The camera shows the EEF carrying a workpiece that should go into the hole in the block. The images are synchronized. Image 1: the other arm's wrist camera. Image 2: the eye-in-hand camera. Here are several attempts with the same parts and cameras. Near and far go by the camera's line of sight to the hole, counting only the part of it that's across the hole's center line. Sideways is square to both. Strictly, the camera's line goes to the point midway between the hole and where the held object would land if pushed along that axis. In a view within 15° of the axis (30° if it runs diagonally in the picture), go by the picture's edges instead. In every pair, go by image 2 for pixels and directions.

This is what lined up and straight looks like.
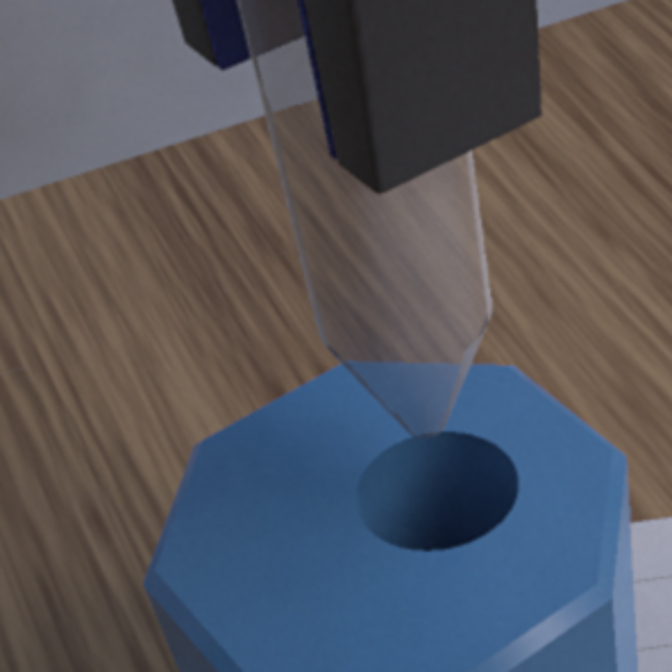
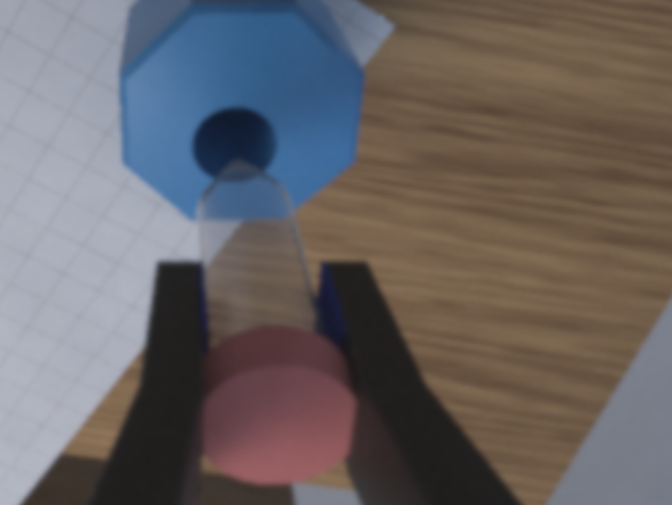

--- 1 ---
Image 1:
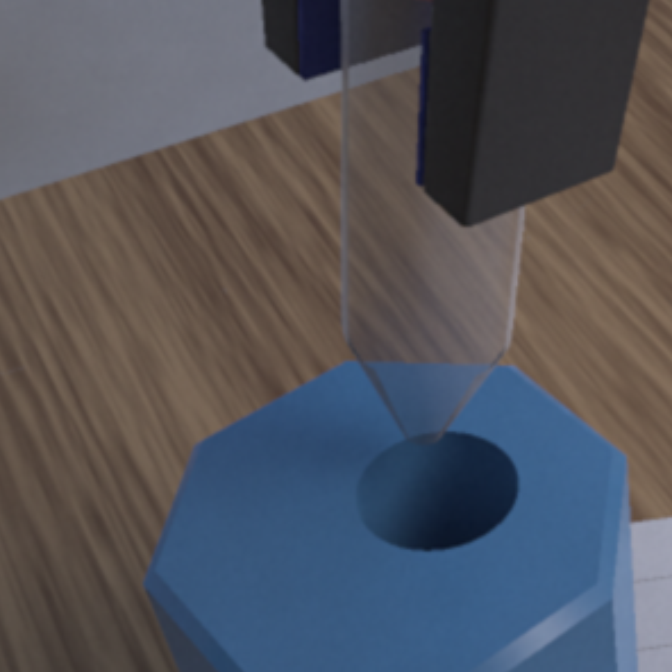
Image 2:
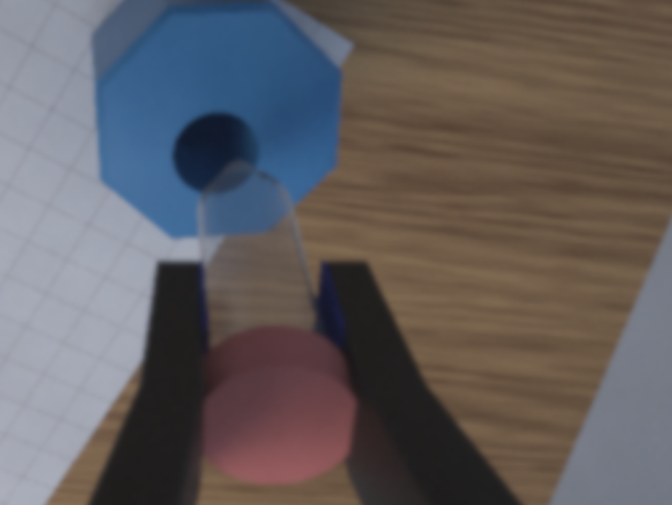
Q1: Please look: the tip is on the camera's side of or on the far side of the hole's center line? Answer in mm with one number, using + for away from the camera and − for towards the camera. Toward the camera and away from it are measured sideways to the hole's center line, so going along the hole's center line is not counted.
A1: 3
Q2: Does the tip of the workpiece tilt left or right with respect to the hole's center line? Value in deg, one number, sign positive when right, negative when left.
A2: 9.0
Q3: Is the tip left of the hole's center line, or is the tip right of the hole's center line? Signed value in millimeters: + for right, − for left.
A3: 3
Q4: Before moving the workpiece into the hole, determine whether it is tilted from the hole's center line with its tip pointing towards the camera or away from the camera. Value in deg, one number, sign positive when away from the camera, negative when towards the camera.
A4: -3.6
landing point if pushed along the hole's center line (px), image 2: (233, 159)
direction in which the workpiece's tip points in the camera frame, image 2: [0.00, -0.47, 0.88]

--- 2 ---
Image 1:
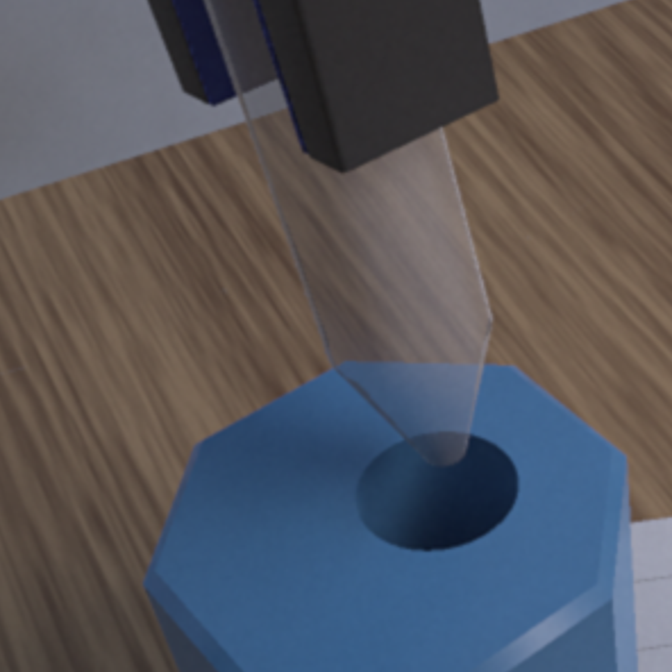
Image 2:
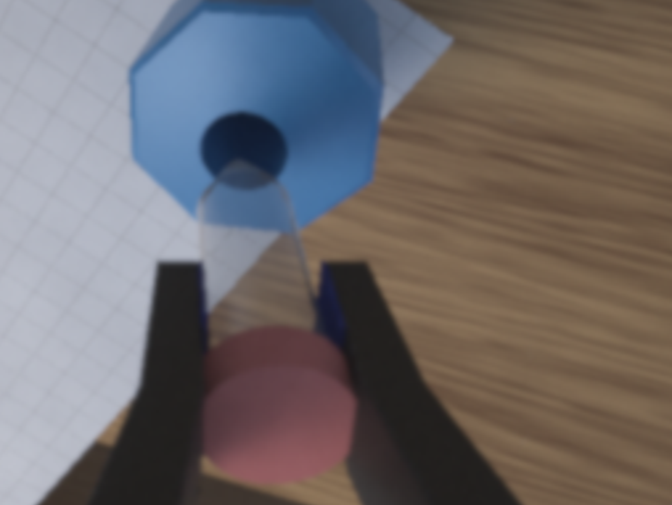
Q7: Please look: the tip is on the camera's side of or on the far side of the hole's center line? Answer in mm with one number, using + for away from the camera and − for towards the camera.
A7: 2
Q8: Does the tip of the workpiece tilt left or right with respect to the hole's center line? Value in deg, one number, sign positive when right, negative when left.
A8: -11.4
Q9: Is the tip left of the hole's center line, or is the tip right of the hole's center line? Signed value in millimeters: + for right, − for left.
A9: 0
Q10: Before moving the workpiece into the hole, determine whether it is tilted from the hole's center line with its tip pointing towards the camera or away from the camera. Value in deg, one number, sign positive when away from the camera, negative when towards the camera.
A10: 2.2
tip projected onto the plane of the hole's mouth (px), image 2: (241, 158)
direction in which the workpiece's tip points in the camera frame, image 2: [0.00, -0.47, 0.88]

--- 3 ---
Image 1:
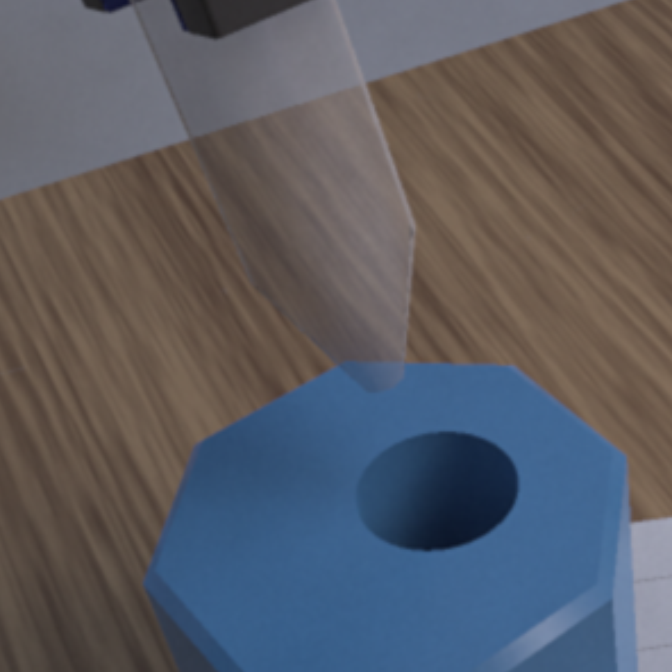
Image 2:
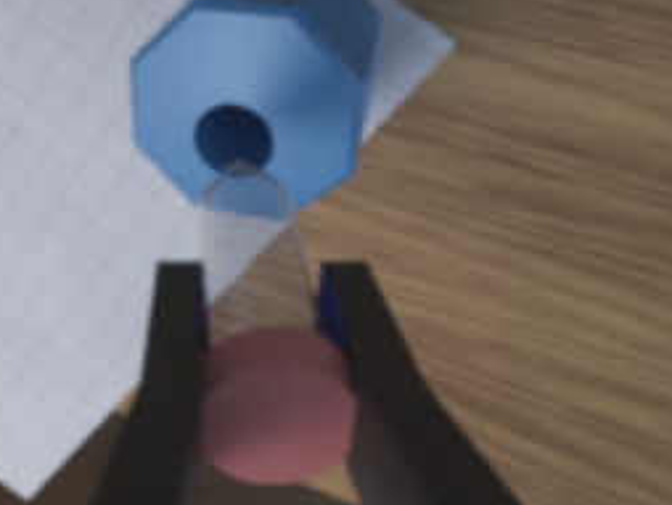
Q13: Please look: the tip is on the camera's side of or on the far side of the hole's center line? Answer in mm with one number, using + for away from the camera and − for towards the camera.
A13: -4
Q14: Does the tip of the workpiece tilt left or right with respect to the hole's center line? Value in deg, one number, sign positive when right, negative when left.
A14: -16.2
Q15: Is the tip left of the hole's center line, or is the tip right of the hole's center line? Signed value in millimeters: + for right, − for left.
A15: 4
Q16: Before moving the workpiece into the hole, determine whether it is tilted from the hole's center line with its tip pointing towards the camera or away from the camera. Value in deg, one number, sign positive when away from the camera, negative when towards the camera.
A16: 7.4
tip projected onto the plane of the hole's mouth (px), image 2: (253, 137)
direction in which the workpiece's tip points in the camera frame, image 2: [0.00, -0.47, 0.88]

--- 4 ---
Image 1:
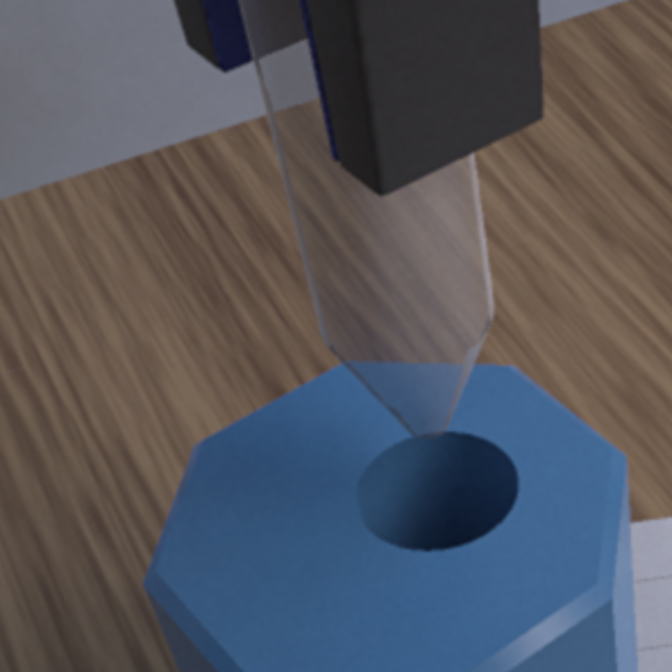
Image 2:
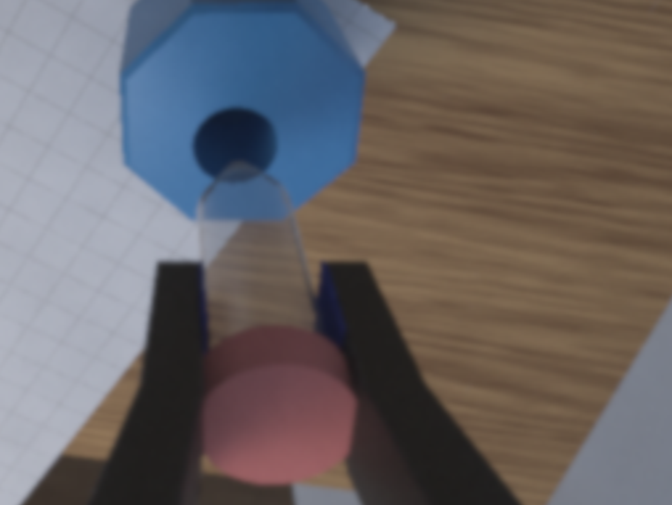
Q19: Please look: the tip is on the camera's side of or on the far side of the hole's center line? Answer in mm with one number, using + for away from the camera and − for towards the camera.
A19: 0
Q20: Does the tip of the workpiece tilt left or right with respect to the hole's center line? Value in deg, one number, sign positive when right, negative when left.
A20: 0.0
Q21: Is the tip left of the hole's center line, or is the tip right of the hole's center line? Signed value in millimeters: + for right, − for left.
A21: 0
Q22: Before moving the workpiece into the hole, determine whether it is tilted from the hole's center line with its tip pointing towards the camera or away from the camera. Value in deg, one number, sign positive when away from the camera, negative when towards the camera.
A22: 0.2
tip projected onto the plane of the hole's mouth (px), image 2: (234, 147)
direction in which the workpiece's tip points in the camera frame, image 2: [0.00, -0.46, 0.89]

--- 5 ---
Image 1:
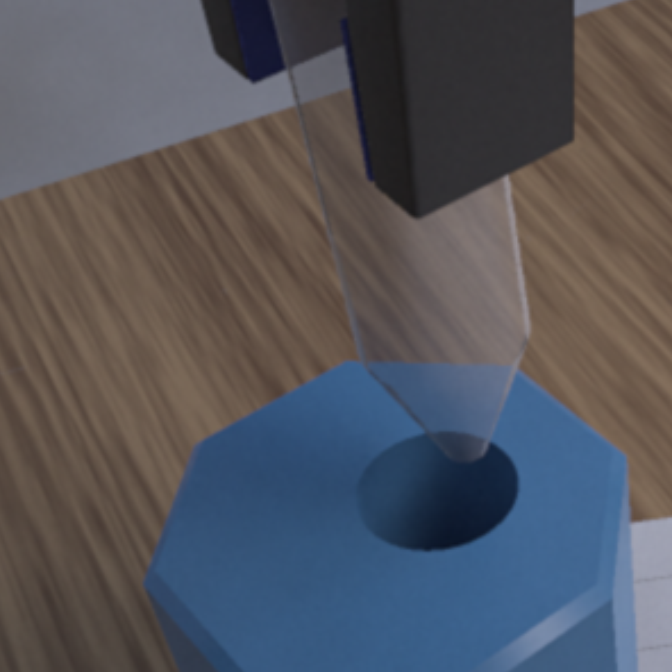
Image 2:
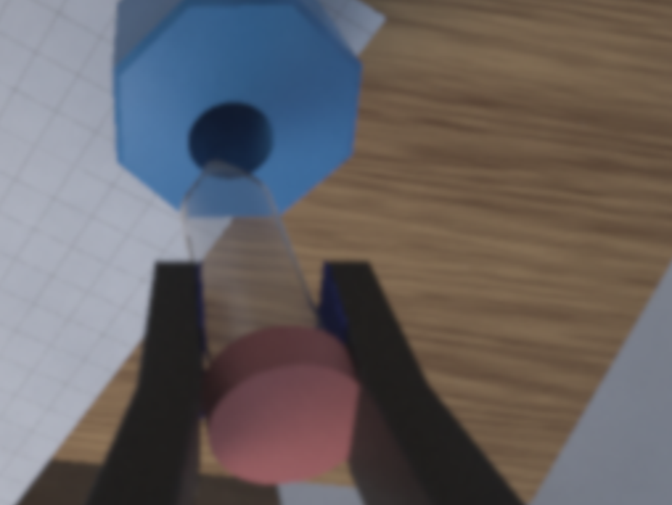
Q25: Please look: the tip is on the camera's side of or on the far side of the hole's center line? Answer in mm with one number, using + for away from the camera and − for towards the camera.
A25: 2
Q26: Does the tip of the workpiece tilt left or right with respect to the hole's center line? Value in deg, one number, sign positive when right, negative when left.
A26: -3.1
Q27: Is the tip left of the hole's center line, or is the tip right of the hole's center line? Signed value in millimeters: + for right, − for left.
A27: -5
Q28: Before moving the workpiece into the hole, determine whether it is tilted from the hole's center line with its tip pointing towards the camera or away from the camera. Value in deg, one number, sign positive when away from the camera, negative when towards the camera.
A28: -0.7
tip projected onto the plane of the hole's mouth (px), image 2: (211, 151)
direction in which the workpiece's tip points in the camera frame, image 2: [-0.09, -0.46, 0.88]
